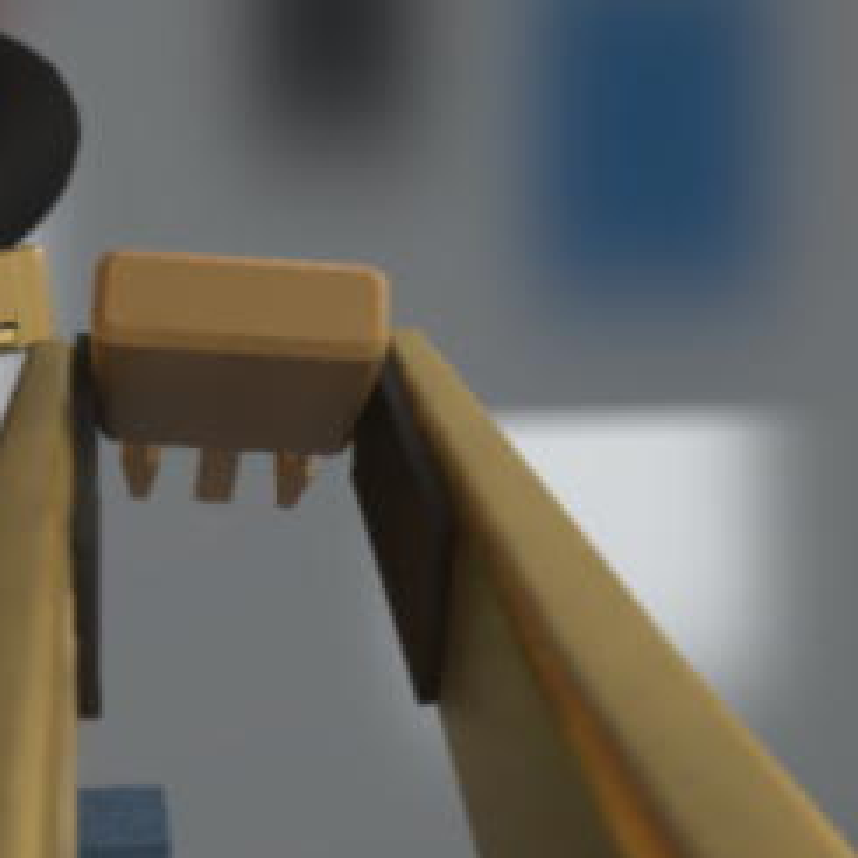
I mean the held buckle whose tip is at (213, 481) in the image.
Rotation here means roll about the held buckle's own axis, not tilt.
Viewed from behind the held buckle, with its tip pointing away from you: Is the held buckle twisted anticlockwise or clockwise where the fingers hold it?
clockwise

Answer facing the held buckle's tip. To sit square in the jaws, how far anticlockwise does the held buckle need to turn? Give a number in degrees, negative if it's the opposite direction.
-6
